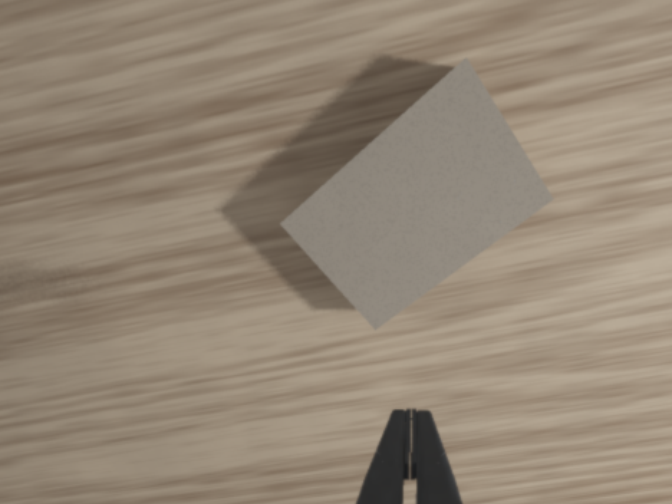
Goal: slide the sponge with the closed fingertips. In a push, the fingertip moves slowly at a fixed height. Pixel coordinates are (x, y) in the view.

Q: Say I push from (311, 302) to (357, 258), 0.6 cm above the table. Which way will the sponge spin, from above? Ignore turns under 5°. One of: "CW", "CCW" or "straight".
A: straight
